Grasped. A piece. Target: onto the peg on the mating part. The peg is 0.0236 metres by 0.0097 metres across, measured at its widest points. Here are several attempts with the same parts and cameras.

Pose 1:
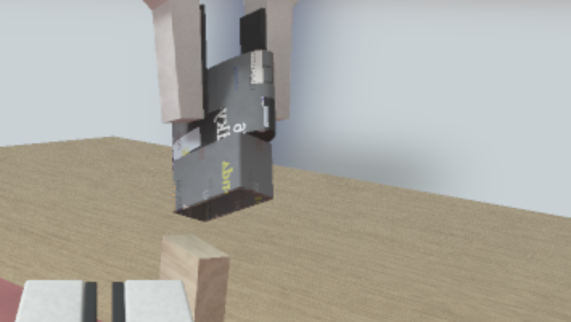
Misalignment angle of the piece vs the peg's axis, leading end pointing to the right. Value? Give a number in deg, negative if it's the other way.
5

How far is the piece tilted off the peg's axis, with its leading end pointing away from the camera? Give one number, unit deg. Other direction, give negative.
-32

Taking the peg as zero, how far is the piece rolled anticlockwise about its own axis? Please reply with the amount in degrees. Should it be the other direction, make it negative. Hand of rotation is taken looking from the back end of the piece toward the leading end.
14
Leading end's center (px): [221, 206]
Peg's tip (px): [194, 245]
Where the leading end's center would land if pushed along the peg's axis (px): [218, 244]
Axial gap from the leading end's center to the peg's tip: 11.4 mm

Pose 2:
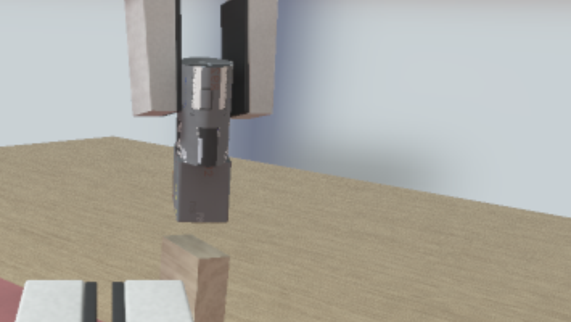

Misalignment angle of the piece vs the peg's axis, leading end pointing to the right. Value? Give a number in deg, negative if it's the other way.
2

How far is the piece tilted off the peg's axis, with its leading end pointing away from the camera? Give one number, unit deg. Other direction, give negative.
2

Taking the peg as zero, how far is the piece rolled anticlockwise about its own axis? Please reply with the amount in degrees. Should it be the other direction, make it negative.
-23
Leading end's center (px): [198, 209]
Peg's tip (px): [194, 245]
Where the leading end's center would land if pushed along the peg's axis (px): [195, 245]
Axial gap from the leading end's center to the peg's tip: 10.6 mm

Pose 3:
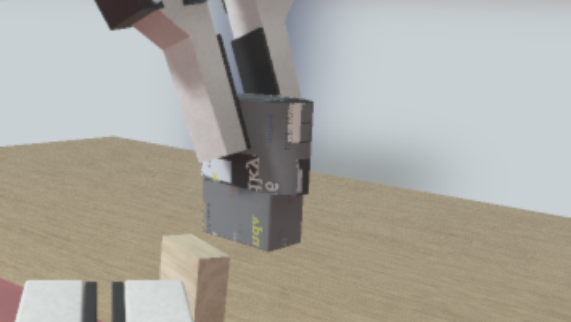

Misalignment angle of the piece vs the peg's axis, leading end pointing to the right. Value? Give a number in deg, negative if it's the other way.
4

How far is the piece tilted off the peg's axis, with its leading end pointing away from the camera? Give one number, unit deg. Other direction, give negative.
2

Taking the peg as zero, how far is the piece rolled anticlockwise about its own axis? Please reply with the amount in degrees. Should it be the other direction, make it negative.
15
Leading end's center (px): [250, 236]
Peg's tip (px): [194, 245]
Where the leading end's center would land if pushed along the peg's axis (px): [249, 241]
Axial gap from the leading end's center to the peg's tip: 1.5 mm

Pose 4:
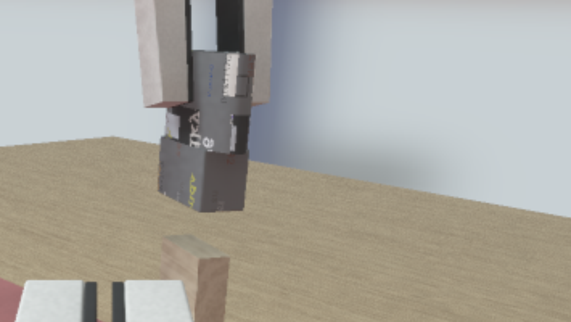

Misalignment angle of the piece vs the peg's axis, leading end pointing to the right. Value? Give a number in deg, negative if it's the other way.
0

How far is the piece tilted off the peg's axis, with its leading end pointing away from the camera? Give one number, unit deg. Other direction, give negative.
0

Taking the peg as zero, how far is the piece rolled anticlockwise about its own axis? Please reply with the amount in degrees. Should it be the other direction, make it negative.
0
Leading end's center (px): [198, 200]
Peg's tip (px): [194, 245]
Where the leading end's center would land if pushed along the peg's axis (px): [194, 245]
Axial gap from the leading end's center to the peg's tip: 13.3 mm

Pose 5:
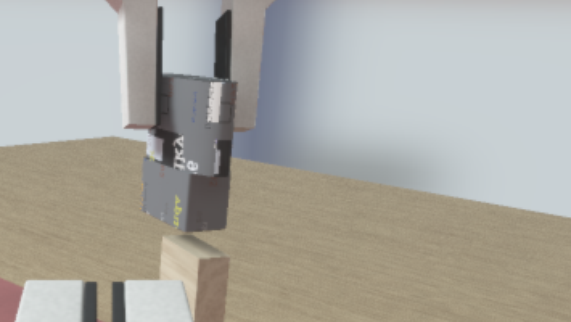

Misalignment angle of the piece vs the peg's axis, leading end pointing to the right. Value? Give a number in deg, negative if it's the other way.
0

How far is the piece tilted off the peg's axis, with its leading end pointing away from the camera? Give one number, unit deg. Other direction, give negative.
0

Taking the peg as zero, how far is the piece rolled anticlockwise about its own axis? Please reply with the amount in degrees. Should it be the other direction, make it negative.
4
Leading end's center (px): [181, 219]
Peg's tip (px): [194, 245]
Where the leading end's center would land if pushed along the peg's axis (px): [179, 239]
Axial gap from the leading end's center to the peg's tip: 6.0 mm

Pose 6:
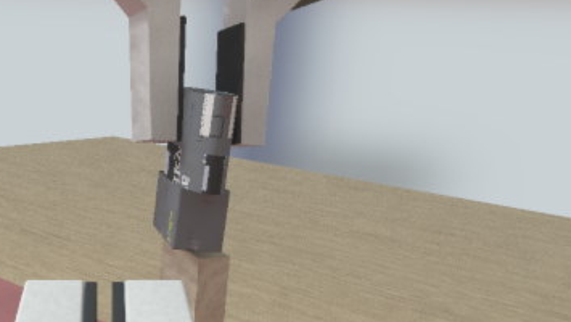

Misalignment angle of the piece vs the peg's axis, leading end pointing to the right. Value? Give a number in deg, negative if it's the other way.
-3

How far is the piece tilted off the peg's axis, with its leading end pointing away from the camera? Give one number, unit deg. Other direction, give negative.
-2

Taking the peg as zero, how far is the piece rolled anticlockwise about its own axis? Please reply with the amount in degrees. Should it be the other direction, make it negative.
-13
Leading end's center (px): [185, 238]
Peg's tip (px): [194, 245]
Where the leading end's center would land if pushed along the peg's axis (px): [184, 249]
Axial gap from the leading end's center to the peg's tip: 3.3 mm

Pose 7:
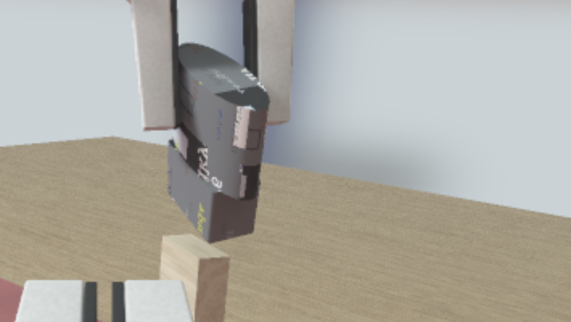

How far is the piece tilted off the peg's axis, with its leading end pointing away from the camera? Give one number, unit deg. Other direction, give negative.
22

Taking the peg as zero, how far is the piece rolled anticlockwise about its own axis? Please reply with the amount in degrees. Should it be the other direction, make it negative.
0
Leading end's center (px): [207, 210]
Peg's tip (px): [194, 245]
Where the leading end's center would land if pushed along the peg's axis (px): [204, 251]
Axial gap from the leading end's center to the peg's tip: 11.6 mm

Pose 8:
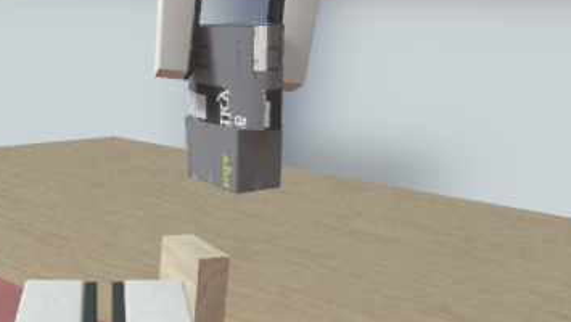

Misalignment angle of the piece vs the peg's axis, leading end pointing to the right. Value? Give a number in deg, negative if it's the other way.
5

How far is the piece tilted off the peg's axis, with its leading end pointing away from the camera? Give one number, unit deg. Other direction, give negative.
3

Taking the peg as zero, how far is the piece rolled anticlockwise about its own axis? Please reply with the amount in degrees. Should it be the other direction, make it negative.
2
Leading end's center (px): [230, 180]
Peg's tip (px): [194, 245]
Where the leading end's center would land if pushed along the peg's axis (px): [224, 251]
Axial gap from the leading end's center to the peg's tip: 20.3 mm
